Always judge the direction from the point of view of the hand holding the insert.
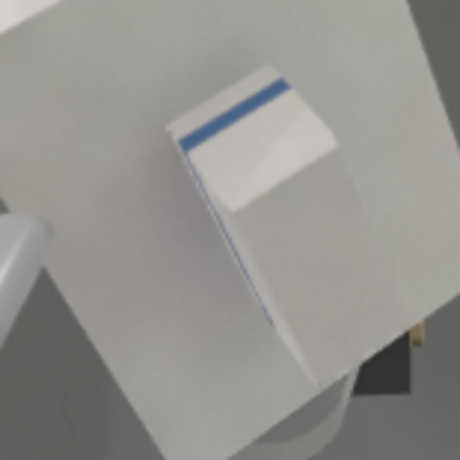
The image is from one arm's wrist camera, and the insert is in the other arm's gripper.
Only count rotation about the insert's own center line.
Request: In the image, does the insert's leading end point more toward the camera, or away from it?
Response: toward
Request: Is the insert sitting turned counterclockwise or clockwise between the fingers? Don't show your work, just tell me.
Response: clockwise
